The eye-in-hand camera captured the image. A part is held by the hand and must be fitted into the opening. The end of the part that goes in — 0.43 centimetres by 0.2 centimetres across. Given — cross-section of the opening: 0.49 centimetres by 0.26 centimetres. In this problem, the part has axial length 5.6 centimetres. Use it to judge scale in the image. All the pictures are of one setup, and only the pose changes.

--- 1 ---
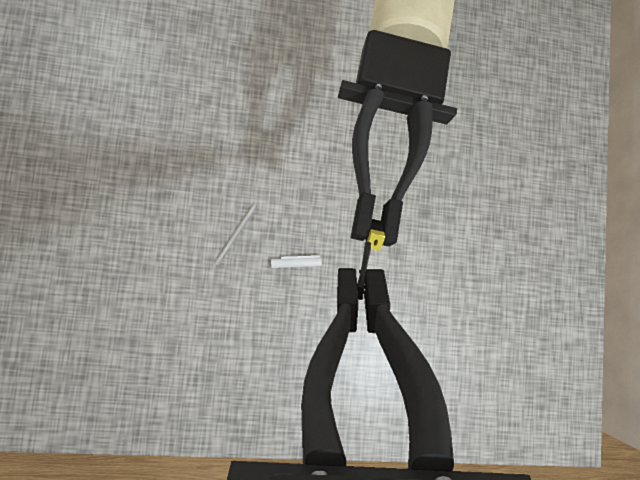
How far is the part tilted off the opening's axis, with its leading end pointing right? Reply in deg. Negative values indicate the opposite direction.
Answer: 8
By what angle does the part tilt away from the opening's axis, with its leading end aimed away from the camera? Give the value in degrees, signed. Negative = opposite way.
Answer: 4
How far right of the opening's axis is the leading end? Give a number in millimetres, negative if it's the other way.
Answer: -4.9
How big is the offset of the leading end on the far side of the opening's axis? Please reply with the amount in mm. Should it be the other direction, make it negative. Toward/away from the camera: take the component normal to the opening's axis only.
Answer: -1.5
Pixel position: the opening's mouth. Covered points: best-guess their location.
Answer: [375, 242]
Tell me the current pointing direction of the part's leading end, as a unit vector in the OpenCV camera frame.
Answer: [0.19, -0.44, 0.88]

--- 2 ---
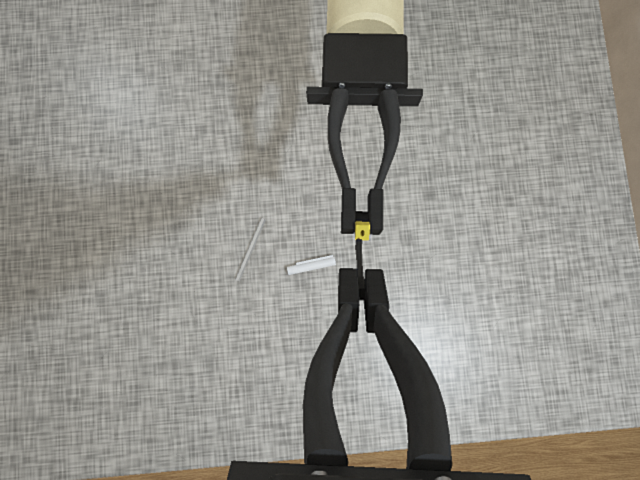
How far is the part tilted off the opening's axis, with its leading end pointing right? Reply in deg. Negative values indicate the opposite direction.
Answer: 1
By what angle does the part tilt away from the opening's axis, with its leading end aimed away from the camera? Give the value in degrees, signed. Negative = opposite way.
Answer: -1
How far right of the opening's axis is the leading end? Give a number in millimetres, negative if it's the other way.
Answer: -3.1
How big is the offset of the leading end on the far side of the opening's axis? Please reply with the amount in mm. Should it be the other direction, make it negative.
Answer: -2.5
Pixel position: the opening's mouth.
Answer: [362, 233]
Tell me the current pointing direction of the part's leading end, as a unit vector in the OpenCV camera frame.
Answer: [0.06, -0.50, 0.87]

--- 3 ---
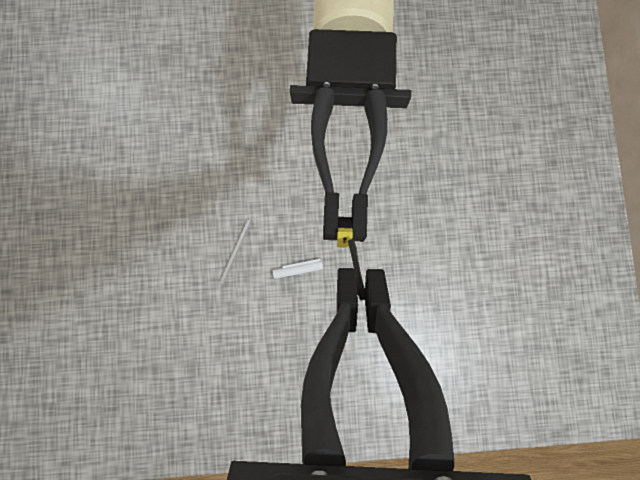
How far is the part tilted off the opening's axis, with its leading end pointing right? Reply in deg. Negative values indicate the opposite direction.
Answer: -4
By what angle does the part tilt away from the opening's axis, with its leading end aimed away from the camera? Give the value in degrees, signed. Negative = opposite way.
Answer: 0
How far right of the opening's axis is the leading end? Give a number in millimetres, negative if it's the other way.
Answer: 4.4
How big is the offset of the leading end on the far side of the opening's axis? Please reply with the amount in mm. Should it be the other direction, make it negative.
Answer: 0.4
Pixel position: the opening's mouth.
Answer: [344, 240]
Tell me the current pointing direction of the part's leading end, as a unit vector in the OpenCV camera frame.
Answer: [-0.03, -0.49, 0.87]
